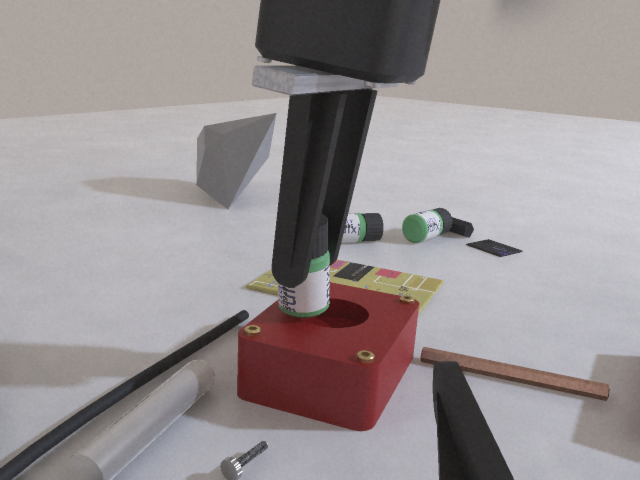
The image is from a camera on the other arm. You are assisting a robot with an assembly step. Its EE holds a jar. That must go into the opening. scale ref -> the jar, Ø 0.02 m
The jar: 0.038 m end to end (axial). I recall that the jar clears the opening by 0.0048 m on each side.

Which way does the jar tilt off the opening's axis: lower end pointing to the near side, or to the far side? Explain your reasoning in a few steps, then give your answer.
Lower end at (304, 308)
10 mm back along its center line: (303, 285)
If it were straight, that would be at (305, 284)
The difference has a component of 1.2 px to the near side
At about 0.92 px/mm, that's 1.2 / 0.92 = 1.3 mm
Its top leans asin(1.3 / 10) = 7° that way, so its lower end points to the far side
Final answer: far side

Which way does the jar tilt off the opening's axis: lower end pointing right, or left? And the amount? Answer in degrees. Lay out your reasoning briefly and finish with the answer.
Lower end at (304, 308)
10 mm back along its center line: (303, 285)
If it were straight, that would be at (305, 284)
The difference has a component of 1.5 px left
At about 2.56 px/mm, that's 1.5 / 2.56 = 0.6 mm
Its top leans asin(0.6 / 10) = 3° that way, so its lower end points right
Final answer: right, 3°

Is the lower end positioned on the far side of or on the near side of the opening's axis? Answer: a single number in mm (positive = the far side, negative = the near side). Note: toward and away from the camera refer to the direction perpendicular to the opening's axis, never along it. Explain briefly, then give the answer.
Lower end at (304, 308), opening at (332, 312)
Gap along the axis ≈ 2.2 mm
Pushed straight in, it lands at (303, 313)
Its miss has a component of 2.6 px to the near side
Scale that way ≈ 1.0 px/mm
Offset = 2.6 / 1.0 = 2.6 mm
Final answer: -2.6

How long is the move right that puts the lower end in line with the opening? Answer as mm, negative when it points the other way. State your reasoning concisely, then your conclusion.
Lower end at (304, 308), opening at (332, 312)
Gap along the axis ≈ 2.2 mm
Pushed straight in, it lands at (303, 313)
Its miss has a component of 28.3 px left
Scale that way ≈ 2.51 px/mm
Offset = 28.3 / 2.51 = 11.3 mm
Final answer: +11.3

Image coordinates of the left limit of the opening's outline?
(295, 309)

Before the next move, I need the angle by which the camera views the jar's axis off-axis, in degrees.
60°

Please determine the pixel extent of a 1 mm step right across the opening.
2.5
